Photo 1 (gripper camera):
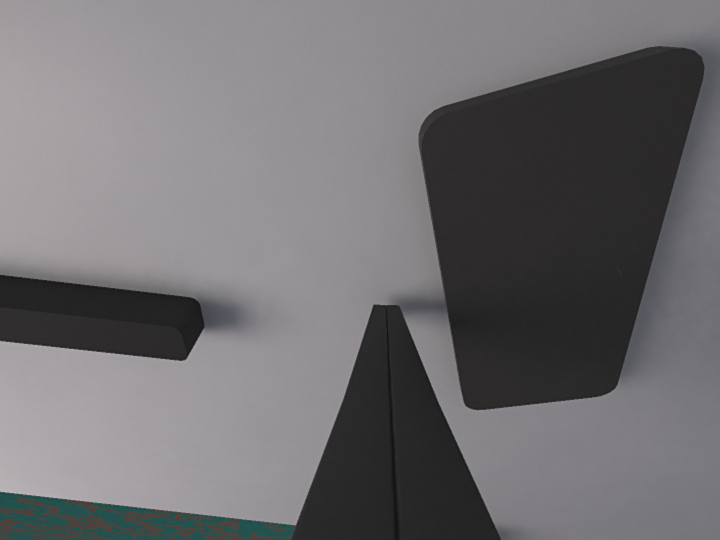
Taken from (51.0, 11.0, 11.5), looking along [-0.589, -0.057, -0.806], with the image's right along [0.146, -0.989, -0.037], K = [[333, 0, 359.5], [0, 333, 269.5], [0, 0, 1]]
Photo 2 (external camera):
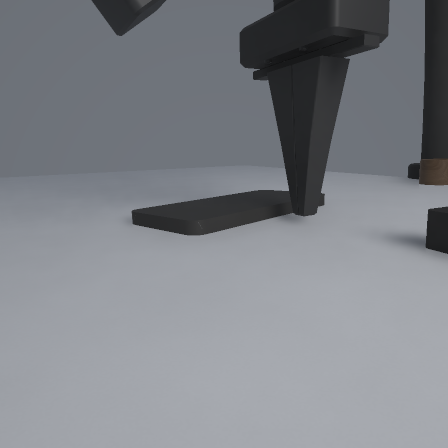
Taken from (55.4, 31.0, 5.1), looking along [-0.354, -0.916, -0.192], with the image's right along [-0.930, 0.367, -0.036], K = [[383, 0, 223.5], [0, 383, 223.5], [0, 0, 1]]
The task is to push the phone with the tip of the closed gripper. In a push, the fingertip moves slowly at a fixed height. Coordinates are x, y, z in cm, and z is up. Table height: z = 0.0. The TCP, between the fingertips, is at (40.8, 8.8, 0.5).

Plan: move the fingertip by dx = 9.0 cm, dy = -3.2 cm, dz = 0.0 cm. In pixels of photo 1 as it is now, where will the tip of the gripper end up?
(550, 107)

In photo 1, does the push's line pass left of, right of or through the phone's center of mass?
Left of it

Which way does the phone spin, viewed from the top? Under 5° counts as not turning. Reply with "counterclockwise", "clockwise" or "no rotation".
clockwise
